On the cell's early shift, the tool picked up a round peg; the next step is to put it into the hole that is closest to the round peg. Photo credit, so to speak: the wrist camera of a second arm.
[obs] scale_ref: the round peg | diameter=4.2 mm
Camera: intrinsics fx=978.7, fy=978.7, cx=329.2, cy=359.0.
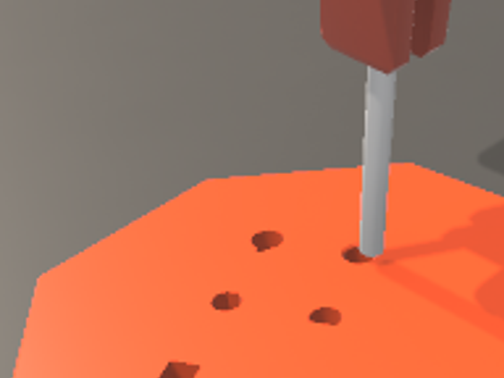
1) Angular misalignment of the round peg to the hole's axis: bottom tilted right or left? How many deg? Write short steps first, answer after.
Bottom at [371, 249]
30 mm back along its center line: [381, 85]
If it were straight, that would be at [366, 79]
The difference has a component of 14.4 px right
At about 6.86 px/mm, that's 14.4 / 6.86 = 2.1 mm
Its upper end leans asin(2.1 / 30) = 4° that way, so its bottom points left
=> Left, 4°
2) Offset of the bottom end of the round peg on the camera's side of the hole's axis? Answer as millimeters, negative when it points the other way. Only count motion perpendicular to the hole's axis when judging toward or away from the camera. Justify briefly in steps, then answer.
Bottom at [371, 249], hole at [359, 252]
Gap along the axis ≈ 2.0 mm
Pushed straight in, it lands at [371, 259]
Its miss has a component of 6.6 px toward the camera
Scale that way ≈ 3.4 px/mm
Offset = 6.6 / 3.4 = 1.9 mm
=> 1.9
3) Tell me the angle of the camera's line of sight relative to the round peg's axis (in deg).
52°
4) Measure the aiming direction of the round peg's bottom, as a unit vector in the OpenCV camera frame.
[-0.02, 0.72, 0.70]
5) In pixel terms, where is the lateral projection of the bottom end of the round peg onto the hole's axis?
[359, 242]
